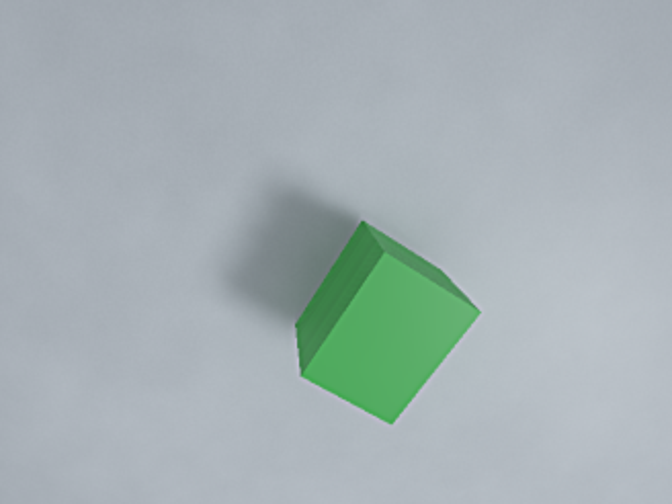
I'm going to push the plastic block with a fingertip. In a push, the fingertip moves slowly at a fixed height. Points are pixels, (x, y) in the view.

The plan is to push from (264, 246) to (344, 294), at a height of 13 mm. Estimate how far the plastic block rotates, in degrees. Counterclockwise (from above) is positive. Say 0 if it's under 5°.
0
